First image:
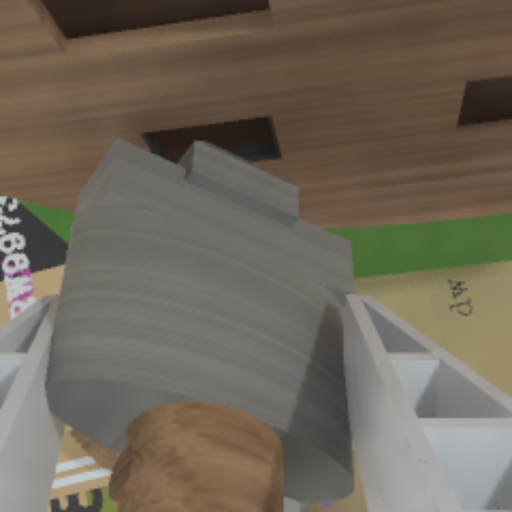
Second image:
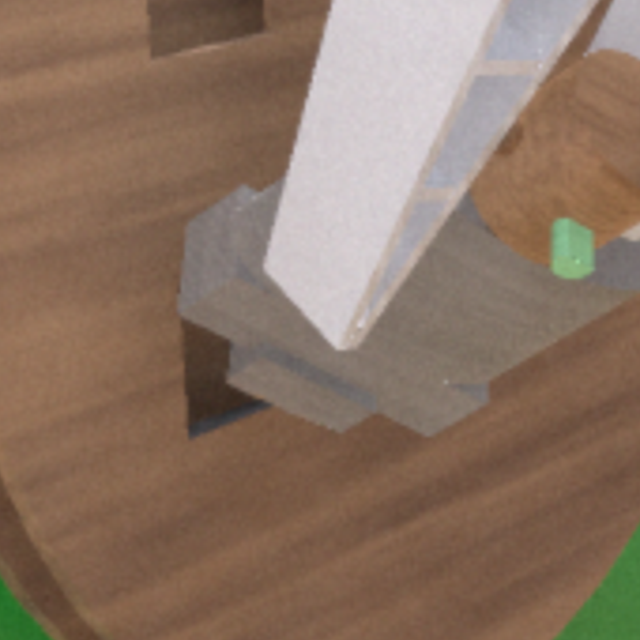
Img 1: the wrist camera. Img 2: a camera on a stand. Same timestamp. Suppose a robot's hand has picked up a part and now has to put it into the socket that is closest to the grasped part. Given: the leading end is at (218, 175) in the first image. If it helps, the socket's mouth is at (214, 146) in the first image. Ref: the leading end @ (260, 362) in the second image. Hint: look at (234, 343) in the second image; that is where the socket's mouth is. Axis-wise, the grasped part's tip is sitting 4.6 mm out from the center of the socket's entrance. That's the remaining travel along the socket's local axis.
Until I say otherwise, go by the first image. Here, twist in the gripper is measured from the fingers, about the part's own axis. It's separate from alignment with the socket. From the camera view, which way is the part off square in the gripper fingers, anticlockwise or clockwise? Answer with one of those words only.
clockwise
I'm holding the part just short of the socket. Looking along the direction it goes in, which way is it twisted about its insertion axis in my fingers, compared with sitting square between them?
Clockwise
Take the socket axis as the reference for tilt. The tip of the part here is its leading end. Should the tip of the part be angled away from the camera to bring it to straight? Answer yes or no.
no
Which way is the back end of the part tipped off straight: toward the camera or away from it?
The back end is tipped toward the camera.
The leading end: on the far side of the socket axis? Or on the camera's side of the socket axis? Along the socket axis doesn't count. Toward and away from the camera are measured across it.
far side
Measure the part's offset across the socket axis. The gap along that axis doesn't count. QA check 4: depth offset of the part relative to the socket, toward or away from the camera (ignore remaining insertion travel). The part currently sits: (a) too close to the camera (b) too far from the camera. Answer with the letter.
b
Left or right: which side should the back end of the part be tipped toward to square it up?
Right
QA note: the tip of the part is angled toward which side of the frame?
Right
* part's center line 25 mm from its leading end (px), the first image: (213, 283)
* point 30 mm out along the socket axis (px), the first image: (230, 317)
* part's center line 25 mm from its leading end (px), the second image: (377, 289)
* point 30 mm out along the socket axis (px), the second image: (408, 365)
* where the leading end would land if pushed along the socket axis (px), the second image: (234, 359)
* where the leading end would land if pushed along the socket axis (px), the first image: (216, 150)
